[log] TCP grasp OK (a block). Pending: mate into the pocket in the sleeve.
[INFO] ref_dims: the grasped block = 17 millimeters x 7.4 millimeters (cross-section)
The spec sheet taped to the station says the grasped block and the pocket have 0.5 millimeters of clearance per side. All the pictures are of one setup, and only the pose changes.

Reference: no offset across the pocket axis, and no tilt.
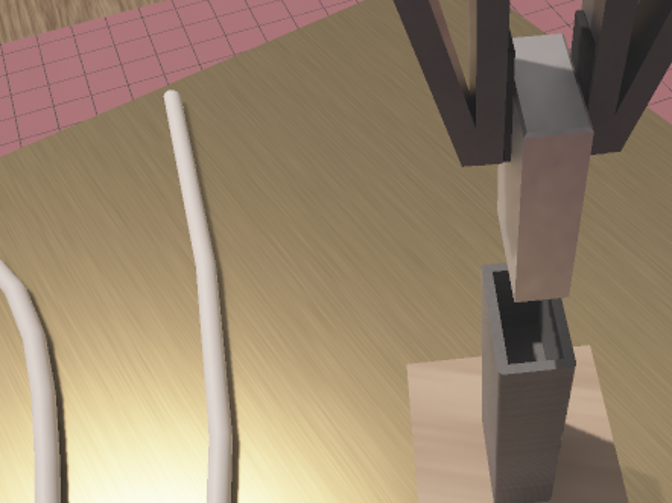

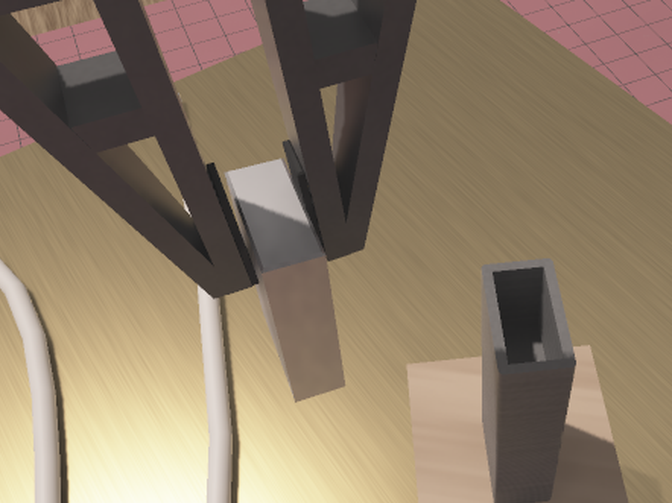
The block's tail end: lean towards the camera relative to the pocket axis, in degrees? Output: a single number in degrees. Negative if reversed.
0
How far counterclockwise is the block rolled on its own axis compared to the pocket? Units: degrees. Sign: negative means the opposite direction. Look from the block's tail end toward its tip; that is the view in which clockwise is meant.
17
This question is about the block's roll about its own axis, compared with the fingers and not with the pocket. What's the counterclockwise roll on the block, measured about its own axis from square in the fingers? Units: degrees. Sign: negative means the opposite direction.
0
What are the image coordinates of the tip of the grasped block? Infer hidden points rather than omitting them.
(303, 349)
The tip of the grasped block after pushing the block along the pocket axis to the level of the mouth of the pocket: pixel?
(307, 361)

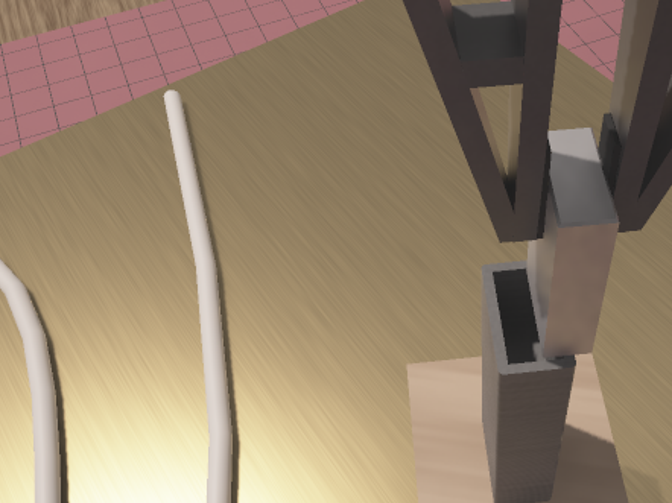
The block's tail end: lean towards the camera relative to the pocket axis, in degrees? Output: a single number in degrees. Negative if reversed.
0
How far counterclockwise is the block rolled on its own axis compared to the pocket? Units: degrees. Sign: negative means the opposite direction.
-1
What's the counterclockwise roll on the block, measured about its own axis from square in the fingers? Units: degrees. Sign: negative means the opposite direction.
0
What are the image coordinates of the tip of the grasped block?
(557, 311)
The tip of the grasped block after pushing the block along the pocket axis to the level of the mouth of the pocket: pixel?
(557, 312)

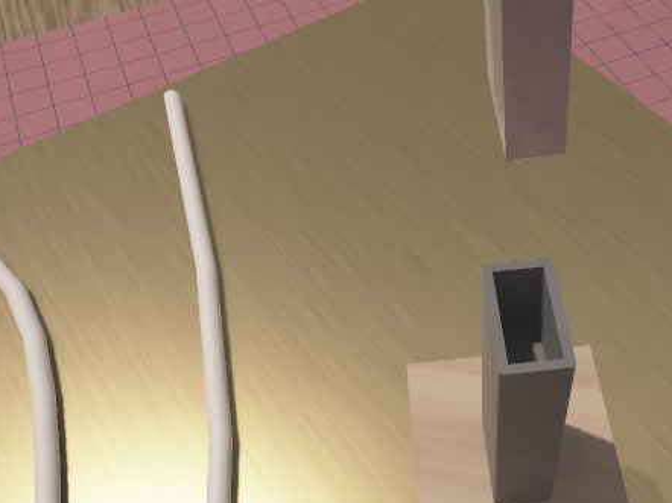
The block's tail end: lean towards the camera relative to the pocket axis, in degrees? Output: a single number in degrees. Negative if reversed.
-1
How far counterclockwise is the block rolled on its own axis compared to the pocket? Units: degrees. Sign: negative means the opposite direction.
0
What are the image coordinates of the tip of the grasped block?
(524, 115)
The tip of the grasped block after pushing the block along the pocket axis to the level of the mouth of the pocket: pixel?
(516, 269)

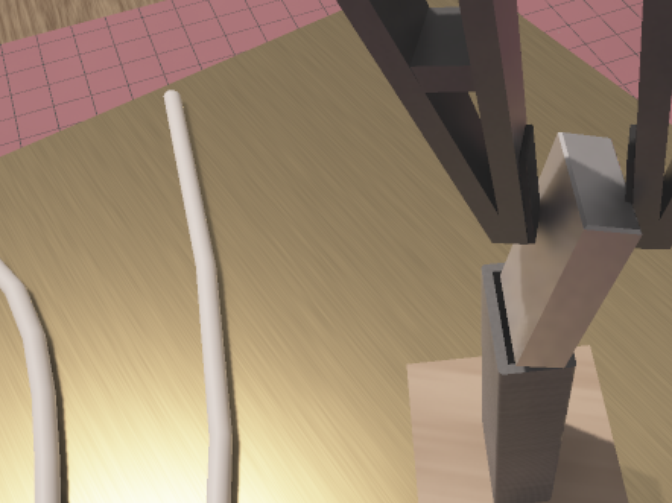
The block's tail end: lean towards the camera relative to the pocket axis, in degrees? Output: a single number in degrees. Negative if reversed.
-4
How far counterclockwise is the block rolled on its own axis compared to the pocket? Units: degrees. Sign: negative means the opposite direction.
0
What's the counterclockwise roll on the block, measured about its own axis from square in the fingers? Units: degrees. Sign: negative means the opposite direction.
18
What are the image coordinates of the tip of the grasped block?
(530, 321)
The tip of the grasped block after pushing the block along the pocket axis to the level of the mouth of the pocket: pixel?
(529, 329)

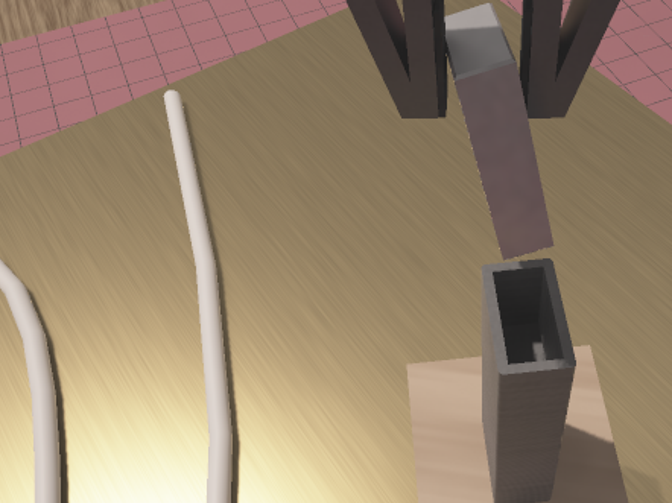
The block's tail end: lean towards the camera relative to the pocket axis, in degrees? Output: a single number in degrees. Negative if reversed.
-7
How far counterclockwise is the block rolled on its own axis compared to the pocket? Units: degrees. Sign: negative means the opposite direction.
3
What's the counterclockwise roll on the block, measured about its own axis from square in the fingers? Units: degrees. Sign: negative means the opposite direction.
10
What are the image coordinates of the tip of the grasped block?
(517, 219)
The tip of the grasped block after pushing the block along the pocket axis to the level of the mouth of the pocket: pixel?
(514, 272)

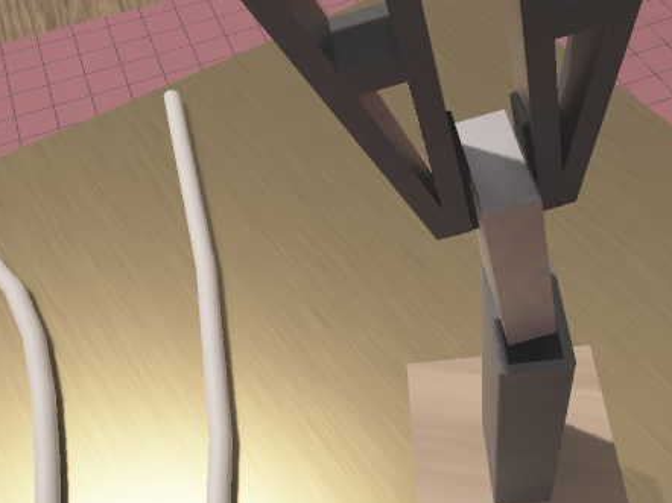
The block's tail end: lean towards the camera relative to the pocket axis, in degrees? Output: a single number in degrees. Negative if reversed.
2
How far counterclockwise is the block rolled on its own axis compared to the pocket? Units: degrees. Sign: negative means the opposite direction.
6
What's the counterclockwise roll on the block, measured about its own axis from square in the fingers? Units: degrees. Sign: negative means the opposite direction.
0
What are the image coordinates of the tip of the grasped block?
(518, 296)
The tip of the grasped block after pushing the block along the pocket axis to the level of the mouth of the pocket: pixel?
(518, 306)

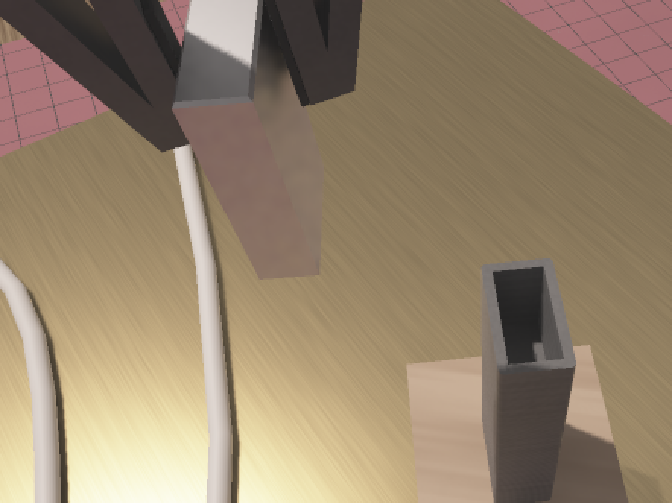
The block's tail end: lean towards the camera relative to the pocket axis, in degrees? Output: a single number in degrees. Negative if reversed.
6
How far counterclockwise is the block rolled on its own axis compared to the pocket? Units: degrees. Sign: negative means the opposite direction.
-4
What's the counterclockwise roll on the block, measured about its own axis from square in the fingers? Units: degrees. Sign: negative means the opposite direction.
-17
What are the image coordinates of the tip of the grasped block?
(293, 222)
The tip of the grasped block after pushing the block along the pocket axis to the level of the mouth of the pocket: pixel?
(326, 335)
